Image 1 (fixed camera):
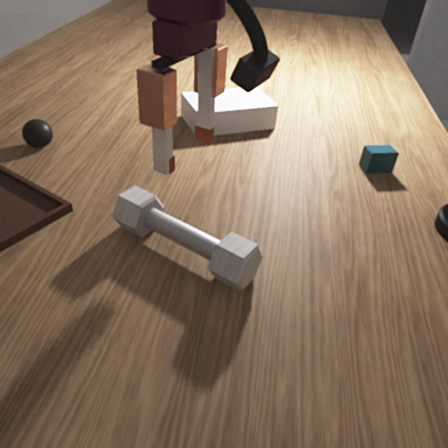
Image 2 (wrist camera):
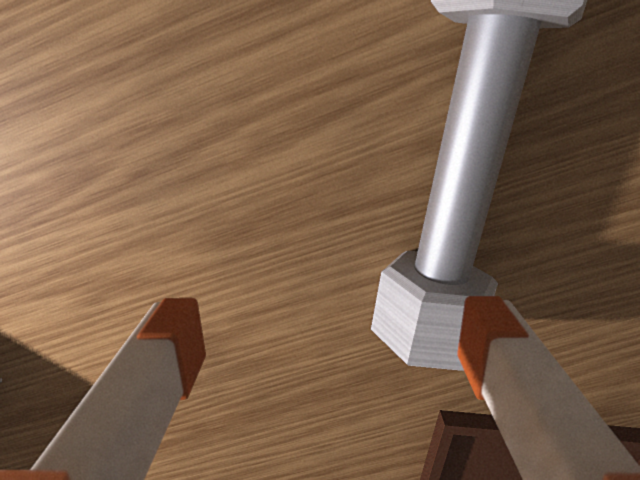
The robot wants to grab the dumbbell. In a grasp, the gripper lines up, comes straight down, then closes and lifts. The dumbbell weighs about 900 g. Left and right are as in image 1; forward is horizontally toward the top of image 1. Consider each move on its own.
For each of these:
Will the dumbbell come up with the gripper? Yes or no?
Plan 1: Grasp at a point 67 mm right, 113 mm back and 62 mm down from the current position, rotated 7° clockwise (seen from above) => No
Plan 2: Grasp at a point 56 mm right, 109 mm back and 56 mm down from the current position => No
